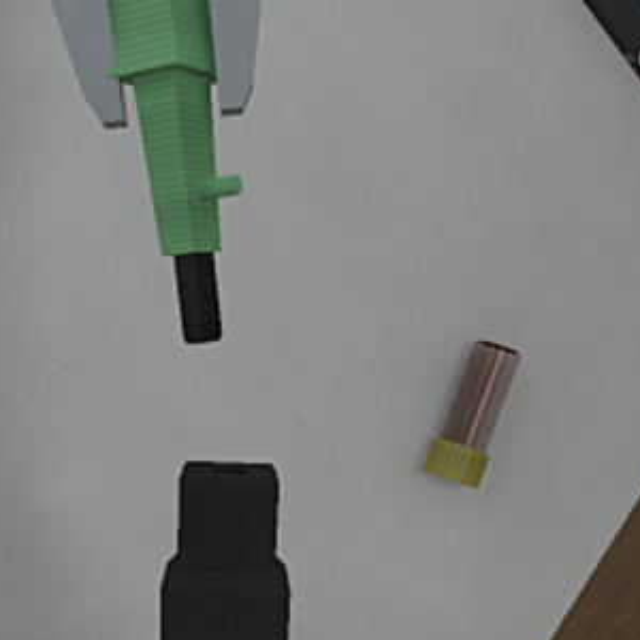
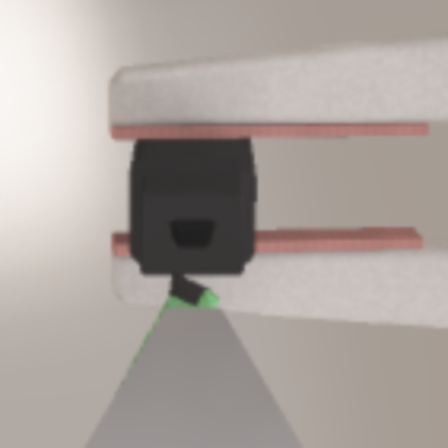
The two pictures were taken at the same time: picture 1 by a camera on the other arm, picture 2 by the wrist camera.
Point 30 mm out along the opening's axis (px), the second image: (190, 312)
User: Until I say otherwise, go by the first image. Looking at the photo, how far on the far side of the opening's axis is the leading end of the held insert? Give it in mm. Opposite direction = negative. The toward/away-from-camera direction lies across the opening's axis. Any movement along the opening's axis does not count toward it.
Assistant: 0.4
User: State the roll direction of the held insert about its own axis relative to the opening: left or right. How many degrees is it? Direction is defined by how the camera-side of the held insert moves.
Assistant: Left, 26 deg
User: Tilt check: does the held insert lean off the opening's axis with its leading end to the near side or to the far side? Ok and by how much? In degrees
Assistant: 0 deg
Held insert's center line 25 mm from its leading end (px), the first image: (166, 30)
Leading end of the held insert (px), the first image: (202, 343)
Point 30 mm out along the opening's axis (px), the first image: (240, 114)
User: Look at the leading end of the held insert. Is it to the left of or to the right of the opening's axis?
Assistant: Left
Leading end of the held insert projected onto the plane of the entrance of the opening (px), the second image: (188, 261)
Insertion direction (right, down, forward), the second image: [0.00, -0.30, 0.95]
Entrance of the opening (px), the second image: (191, 234)
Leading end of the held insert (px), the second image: (187, 288)
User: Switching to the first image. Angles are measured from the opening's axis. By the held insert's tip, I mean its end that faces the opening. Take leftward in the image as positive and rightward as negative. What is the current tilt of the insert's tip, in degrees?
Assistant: -8°
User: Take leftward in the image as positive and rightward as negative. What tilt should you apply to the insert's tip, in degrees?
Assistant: 8°
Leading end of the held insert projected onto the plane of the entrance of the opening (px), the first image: (199, 467)
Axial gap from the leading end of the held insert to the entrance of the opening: 11.3 mm
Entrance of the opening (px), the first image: (229, 469)
